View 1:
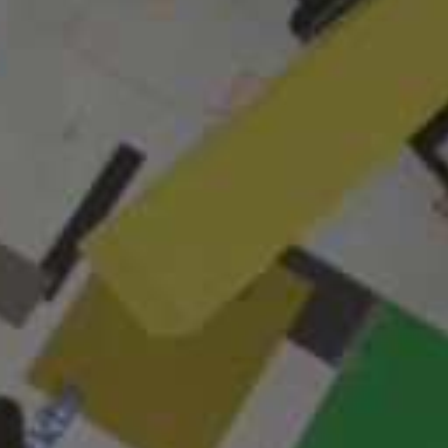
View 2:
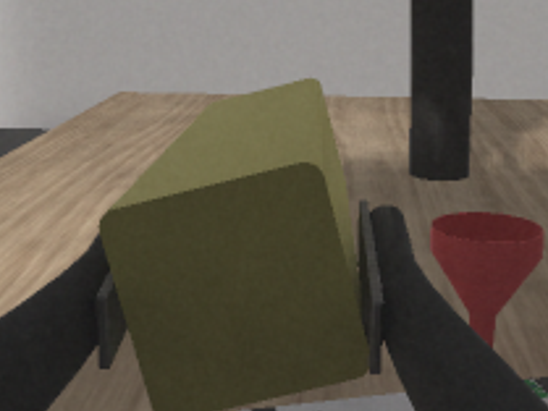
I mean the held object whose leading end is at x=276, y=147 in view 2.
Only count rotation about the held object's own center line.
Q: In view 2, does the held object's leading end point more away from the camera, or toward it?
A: away
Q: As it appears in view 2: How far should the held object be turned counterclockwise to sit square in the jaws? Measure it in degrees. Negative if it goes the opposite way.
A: -15
